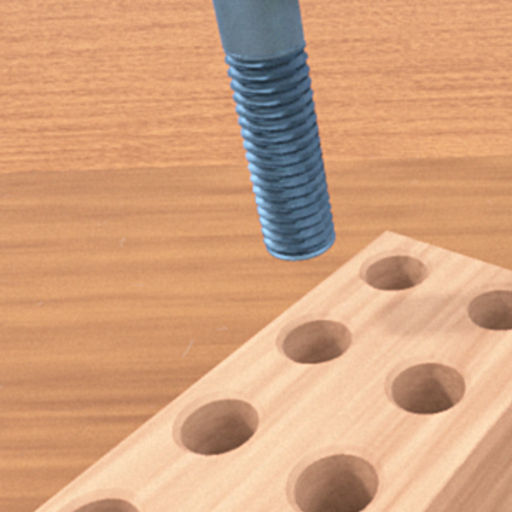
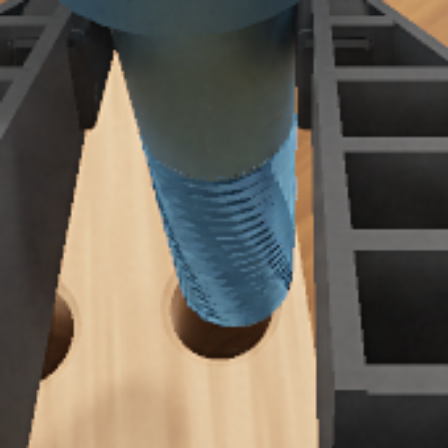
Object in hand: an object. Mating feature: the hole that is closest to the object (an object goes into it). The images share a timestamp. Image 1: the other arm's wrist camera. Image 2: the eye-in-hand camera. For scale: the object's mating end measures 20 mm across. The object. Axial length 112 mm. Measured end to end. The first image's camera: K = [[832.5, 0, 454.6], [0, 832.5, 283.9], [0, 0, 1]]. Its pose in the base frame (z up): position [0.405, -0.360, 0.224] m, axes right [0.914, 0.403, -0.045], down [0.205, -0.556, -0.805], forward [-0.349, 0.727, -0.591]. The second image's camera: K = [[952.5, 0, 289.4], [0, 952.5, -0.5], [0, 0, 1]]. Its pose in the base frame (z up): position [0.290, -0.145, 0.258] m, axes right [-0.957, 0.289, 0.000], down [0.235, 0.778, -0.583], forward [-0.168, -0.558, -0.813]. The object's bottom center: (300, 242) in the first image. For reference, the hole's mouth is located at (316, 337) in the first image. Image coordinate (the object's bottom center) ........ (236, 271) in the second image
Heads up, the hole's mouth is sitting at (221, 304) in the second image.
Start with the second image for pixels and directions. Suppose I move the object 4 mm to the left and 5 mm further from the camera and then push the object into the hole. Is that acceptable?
Yes. It's already straight, so go ahead.
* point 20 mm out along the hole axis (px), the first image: (306, 282)
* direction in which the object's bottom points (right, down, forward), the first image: [0.05, 0.81, 0.59]
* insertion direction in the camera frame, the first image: [0.05, 0.81, 0.59]
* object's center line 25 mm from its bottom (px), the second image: (229, 212)
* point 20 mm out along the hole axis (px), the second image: (214, 268)
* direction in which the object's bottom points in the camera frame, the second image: [0.00, 0.58, 0.81]
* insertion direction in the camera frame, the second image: [0.00, 0.58, 0.81]
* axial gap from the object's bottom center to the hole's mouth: 29 mm
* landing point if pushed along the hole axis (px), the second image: (243, 323)
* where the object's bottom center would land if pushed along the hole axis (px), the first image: (316, 324)
